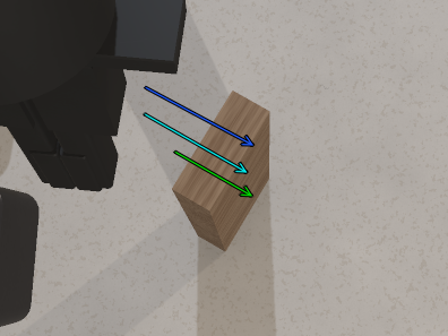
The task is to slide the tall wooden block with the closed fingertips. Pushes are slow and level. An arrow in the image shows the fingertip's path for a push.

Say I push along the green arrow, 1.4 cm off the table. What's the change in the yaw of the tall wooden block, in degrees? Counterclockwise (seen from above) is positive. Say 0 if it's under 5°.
-65
